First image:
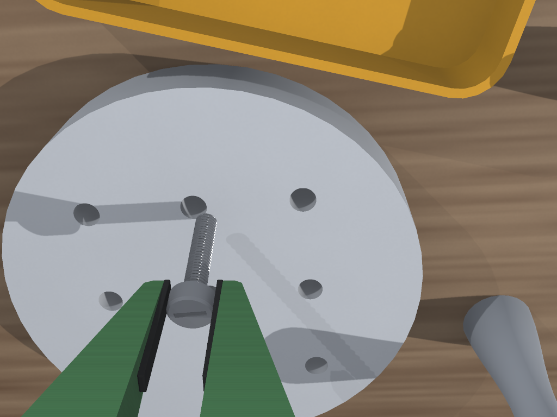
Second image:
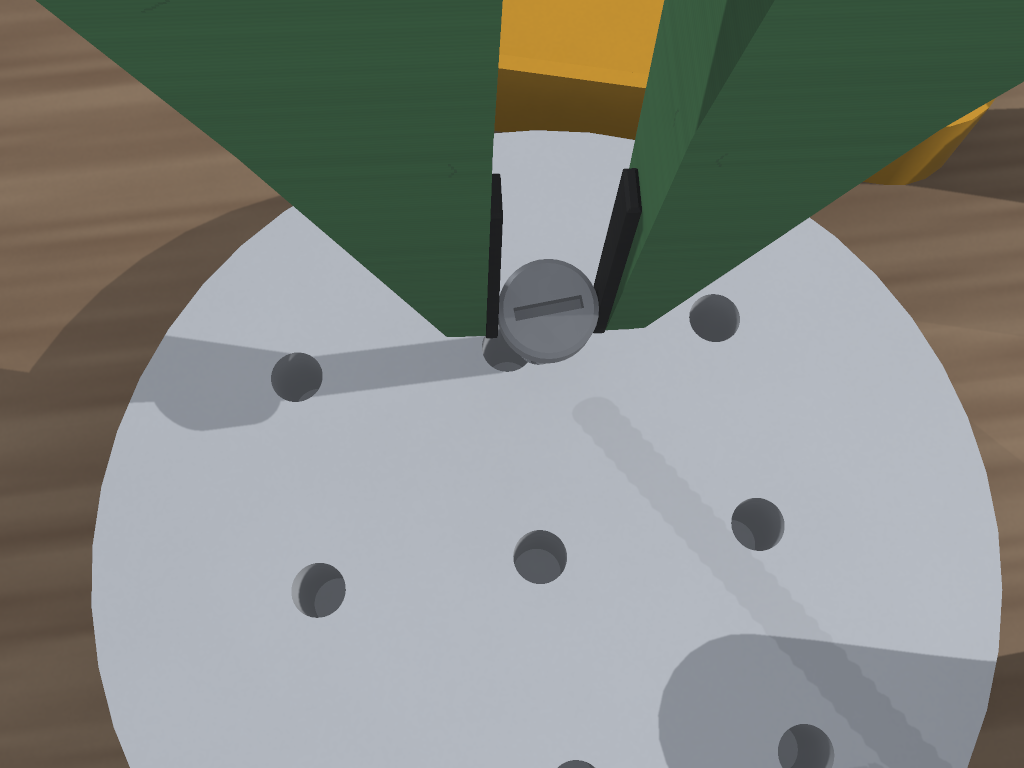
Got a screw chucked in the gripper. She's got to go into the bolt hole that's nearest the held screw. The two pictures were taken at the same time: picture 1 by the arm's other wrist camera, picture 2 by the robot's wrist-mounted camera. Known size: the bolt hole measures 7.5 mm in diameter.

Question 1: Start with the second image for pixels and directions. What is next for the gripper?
Tilt the screw's rear end 10.8 degrees away from the camera, pivoting on its leading end. Shift the screw 4.3 mm left and 1.0 mm away from the camera. Then push it straight in.
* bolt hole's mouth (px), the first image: [193, 207]
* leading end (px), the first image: [206, 220]
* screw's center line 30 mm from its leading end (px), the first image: [192, 303]
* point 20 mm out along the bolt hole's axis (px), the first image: [182, 245]
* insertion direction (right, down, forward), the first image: [0.02, -0.49, 0.87]
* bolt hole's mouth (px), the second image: [507, 347]
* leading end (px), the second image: [537, 344]
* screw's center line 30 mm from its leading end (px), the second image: [547, 312]
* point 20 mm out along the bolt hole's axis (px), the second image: [507, 299]
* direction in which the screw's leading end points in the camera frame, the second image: [-0.01, 0.09, 1.00]
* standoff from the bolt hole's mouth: 5.0 mm
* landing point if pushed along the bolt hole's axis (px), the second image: [536, 355]
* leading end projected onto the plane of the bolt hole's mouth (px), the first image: [208, 212]
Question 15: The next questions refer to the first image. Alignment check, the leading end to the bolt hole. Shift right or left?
left
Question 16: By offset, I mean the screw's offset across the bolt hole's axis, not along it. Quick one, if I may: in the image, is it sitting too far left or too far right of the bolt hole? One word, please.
right
